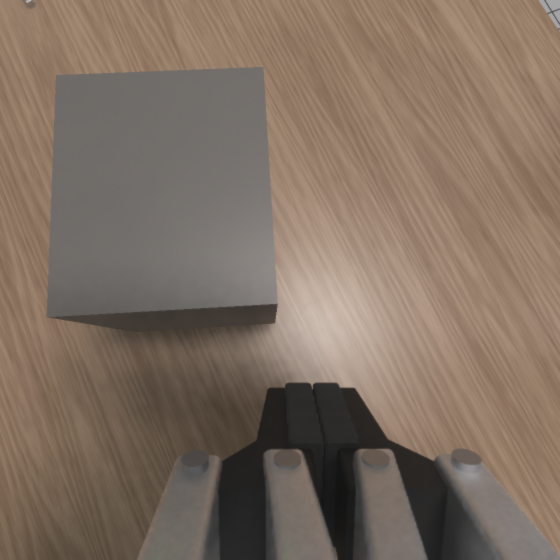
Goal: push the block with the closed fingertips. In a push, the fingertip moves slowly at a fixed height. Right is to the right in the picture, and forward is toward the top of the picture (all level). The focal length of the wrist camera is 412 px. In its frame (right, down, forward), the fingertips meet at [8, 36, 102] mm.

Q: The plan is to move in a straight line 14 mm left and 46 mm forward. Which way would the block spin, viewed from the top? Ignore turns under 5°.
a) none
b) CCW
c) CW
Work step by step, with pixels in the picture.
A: The push goes from [310, 425] to [255, 243].
In the picture, it goes mostly up.
The center of mass is at [187, 223]. Projected to the push's height, it's at [166, 191].
The push's line passes right of the center of mass.
Pushing up, right of the center of mass, turns it counterclockwise.
Answer: b

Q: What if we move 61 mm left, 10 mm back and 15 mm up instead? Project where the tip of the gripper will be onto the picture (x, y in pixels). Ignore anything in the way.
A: [21, 491]

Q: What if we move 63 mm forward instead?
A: [307, 187]

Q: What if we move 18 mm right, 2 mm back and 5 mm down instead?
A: [378, 428]

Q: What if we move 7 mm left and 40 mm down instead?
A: [279, 406]

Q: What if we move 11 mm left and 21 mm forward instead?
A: [268, 341]

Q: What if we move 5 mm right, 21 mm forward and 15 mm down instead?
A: [322, 342]
